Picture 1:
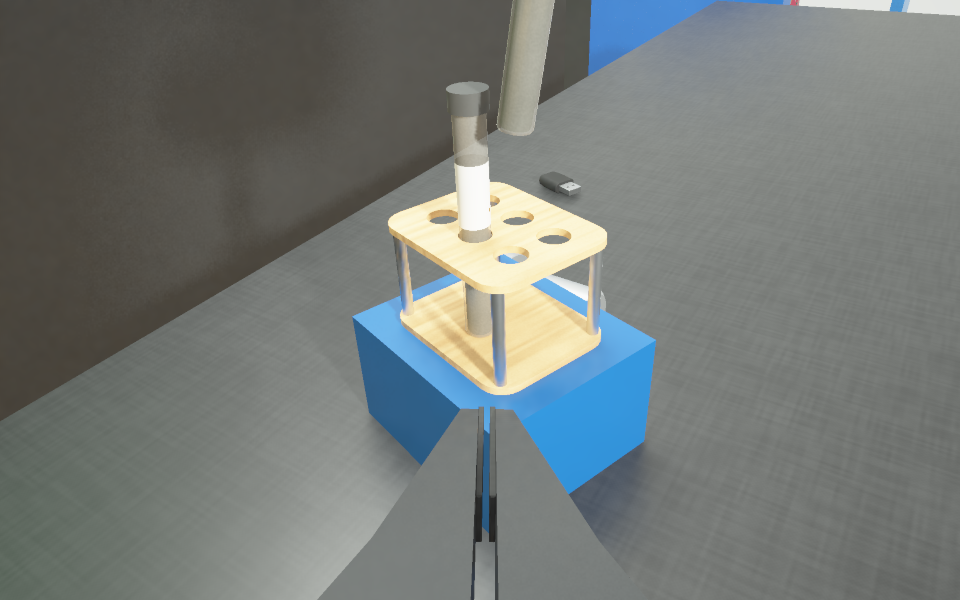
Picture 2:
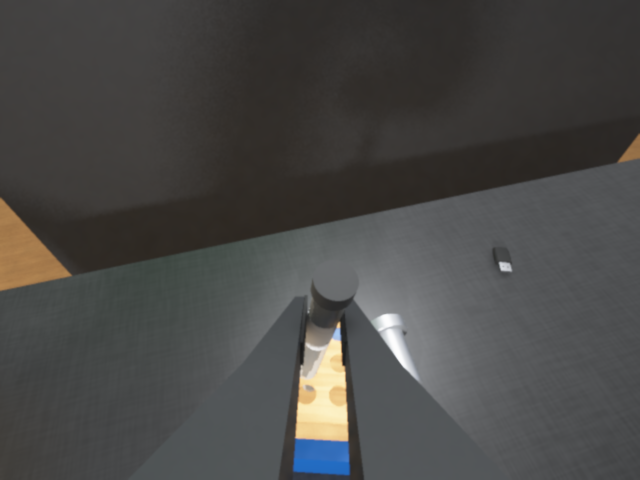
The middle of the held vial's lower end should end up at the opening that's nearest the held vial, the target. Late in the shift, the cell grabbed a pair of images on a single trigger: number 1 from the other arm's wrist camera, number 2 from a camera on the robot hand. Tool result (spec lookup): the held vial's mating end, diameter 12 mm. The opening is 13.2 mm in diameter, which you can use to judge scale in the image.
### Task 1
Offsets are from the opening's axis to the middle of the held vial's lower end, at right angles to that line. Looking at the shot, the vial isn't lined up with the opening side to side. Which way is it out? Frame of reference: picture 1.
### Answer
Right
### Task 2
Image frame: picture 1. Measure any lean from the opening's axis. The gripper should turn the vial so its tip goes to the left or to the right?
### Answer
So the tip goes to the right.
